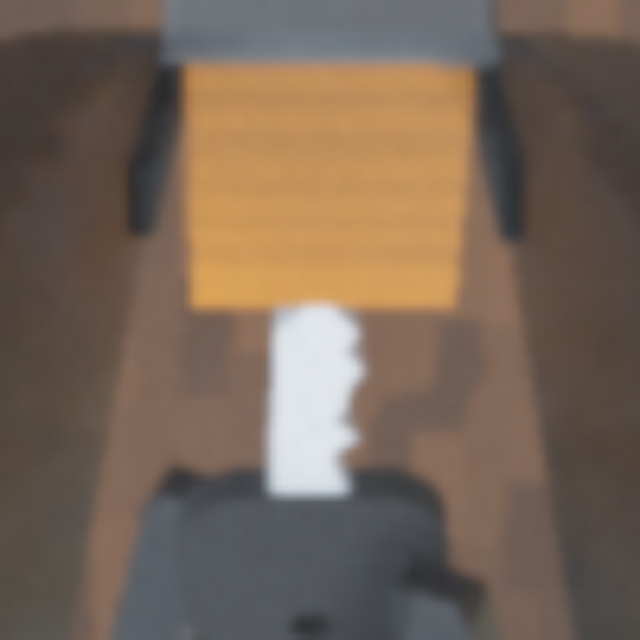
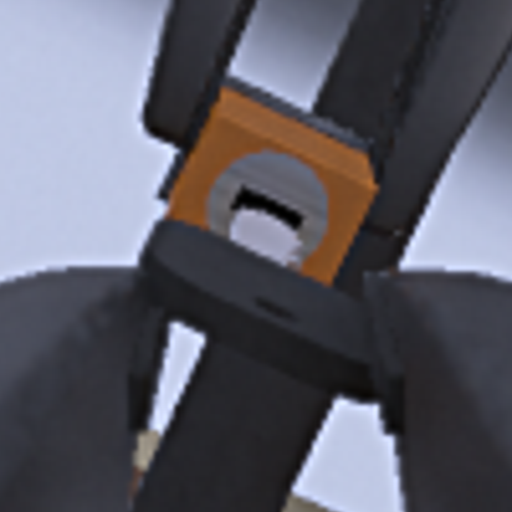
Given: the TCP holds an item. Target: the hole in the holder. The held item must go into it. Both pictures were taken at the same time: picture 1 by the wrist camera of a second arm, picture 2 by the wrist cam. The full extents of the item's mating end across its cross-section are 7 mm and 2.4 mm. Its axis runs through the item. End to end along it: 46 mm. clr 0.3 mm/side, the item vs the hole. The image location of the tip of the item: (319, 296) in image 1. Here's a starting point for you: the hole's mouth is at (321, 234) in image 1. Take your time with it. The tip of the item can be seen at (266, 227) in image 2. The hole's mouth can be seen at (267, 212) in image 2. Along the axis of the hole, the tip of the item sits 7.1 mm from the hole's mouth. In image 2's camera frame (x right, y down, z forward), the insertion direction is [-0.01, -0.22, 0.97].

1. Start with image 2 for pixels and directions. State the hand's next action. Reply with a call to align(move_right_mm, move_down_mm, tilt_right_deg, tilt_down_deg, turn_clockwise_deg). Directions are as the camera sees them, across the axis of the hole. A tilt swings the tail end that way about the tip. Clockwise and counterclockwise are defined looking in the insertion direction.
align(0.1, -0.2, 0, 0, 0)
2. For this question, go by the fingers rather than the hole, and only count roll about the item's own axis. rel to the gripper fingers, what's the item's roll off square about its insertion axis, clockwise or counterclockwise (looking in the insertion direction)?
clockwise
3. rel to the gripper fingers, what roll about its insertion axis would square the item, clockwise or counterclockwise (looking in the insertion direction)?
counterclockwise
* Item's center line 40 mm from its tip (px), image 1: (312, 600)
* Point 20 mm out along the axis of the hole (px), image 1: (316, 406)
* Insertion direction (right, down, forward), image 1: [0.01, -0.73, -0.68]
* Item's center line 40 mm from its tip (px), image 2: (267, 324)
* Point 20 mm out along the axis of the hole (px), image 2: (267, 251)
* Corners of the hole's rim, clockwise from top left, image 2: (241, 184), (306, 215), (294, 239), (229, 209)
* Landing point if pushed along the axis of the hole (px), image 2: (267, 214)
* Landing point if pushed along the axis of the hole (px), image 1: (321, 232)
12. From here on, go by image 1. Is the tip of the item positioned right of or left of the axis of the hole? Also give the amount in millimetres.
0.0 mm
